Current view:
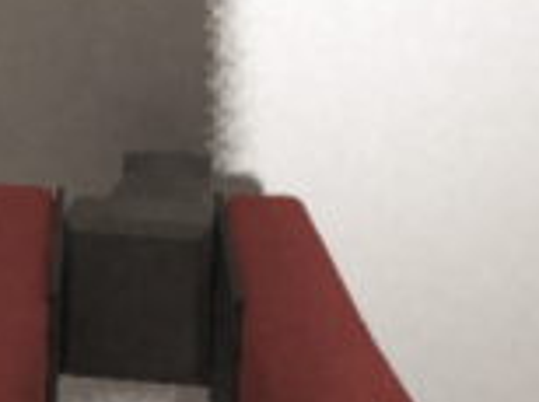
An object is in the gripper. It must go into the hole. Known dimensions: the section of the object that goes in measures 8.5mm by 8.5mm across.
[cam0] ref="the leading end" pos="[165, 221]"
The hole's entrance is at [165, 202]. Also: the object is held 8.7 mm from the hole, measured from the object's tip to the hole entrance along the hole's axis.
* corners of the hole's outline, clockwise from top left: [122, 153], [210, 158], [208, 251], [120, 247]
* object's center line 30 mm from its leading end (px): [134, 299]
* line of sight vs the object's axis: 12°
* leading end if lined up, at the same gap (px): [165, 221]
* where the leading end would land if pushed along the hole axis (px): [165, 202]
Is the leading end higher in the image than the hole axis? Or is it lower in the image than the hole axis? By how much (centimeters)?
0.0 cm
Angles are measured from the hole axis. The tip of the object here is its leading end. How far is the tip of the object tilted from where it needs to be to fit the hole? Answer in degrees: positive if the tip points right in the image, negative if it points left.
+4°
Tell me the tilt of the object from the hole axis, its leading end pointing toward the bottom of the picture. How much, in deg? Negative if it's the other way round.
1
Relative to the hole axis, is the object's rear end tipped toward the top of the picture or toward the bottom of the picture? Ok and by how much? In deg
up, 1°
